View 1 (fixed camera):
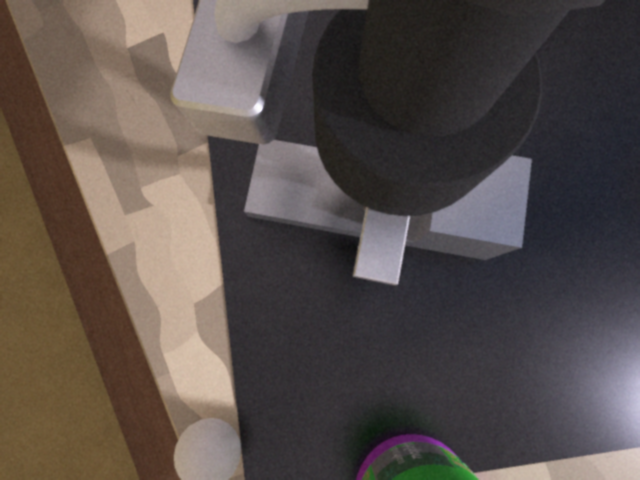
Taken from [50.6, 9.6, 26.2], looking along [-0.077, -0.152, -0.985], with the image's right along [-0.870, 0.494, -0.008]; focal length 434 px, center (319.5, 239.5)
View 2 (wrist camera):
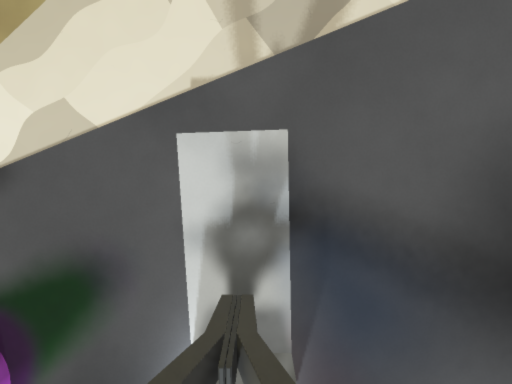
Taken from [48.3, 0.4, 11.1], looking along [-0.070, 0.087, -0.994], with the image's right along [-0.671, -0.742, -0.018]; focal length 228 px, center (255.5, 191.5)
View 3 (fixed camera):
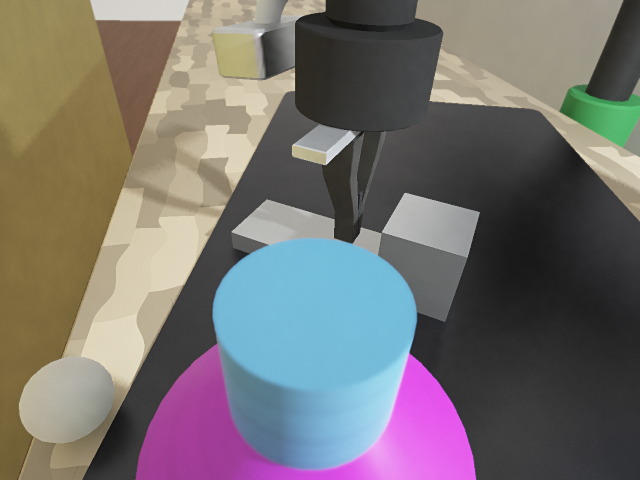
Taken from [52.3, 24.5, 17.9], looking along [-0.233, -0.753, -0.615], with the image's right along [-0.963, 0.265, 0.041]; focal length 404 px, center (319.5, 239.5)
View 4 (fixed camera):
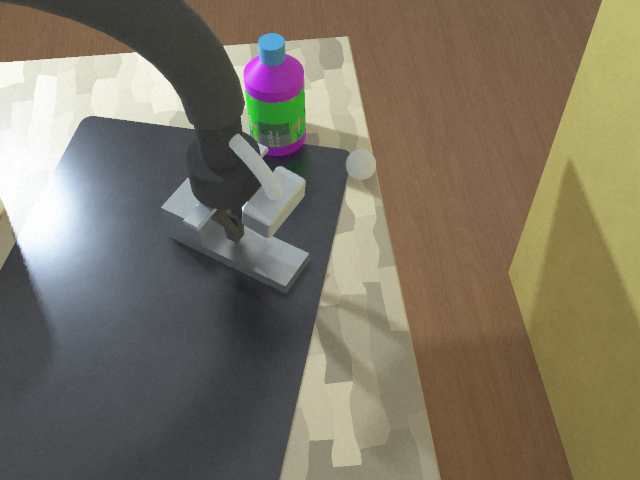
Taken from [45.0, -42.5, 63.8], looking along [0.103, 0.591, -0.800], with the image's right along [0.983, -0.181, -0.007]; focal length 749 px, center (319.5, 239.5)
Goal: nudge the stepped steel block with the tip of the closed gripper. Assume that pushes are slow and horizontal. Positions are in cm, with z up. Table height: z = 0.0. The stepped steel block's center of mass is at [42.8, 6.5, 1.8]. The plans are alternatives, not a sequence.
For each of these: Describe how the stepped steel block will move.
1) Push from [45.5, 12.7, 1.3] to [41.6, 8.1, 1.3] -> It slides, and turns counterclockwise by about 20° (seen from above).
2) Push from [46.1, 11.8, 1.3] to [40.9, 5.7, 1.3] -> It slides, and turns counterclockwise by about 30° (seen from above).
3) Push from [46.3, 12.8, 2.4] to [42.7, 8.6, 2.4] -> It slides, and turns counterclockwise by about 10° (seen from above).
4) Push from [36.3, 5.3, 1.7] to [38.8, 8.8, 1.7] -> It slides, and turns clockwise by about 20° (seen from above).
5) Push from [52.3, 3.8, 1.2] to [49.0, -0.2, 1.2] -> It slides, and turns clockwise by about 20° (seen from above).
